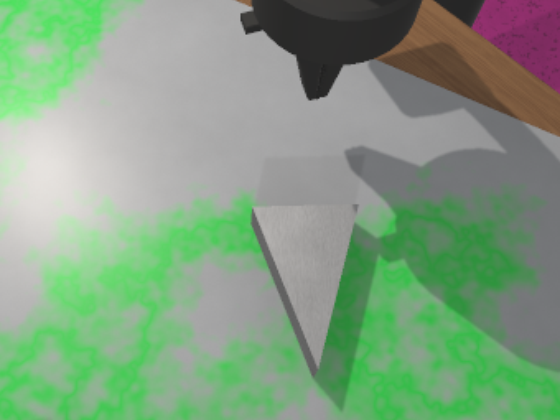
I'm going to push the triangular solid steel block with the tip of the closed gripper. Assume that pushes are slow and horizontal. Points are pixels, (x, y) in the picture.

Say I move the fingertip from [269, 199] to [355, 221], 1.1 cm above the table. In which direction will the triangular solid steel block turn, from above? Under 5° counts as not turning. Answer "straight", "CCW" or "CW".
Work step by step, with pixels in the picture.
In the picture, it goes mostly right.
The center of mass is at [307, 264].
The push's line passes above the center of mass.
Pushing right, above the center of mass, turns it clockwise.
Answer: CW
